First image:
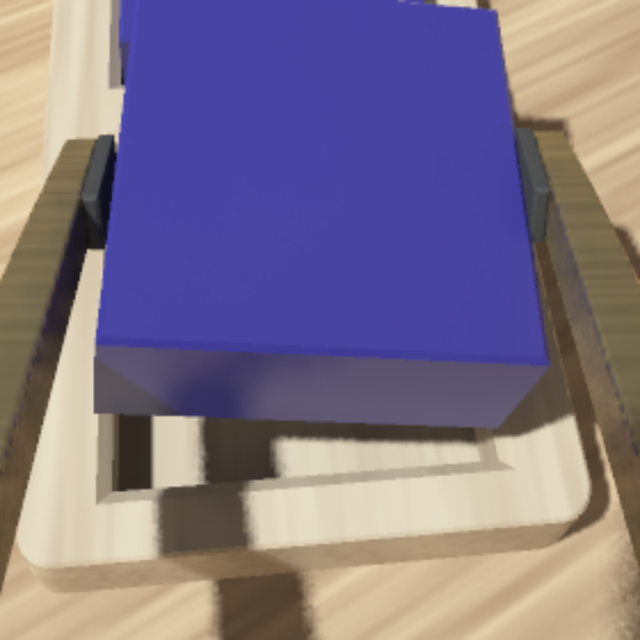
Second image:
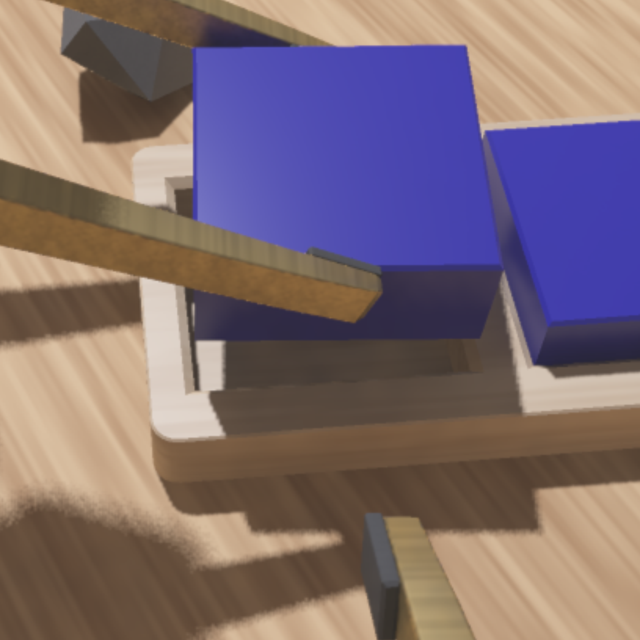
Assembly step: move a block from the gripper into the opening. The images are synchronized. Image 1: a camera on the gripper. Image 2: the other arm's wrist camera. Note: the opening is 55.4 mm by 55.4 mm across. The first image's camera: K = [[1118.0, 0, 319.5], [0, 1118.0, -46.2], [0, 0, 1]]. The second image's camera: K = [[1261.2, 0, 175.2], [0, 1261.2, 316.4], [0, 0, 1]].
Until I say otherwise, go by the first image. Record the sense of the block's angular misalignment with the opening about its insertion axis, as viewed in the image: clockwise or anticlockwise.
clockwise
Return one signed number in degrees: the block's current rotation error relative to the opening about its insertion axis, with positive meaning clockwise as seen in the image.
5
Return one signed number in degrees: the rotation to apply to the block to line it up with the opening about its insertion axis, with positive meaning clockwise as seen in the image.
-5
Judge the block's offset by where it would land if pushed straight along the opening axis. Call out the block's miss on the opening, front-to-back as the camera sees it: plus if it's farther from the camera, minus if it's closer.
+2 mm
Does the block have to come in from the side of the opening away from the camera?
Yes
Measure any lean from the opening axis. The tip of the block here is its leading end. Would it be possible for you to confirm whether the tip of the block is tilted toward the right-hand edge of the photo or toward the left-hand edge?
It is tilted toward the left-hand edge.
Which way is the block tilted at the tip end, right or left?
Left
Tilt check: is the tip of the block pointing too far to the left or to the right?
left
